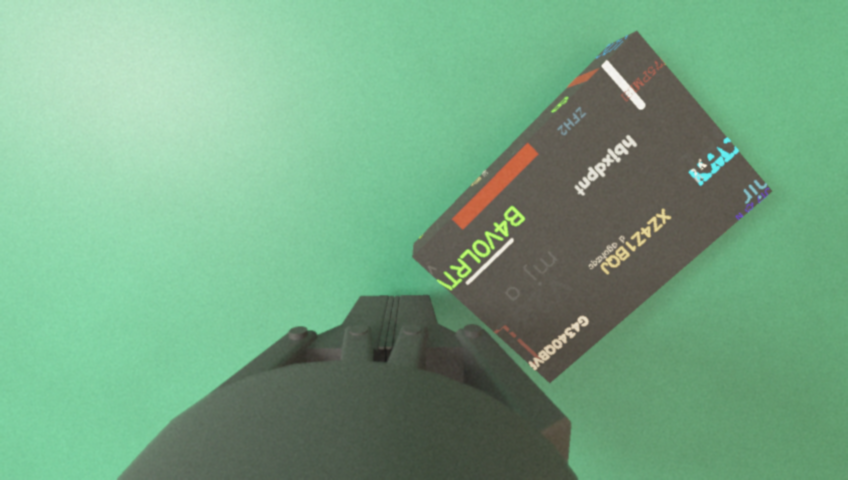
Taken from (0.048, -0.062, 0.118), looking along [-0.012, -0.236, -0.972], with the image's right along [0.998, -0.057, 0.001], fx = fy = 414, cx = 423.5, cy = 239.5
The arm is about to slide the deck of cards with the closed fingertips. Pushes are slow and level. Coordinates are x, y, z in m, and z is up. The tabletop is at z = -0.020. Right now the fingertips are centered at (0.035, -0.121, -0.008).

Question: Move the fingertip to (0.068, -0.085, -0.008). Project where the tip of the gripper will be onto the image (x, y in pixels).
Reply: (492, 212)

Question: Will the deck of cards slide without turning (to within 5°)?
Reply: No.
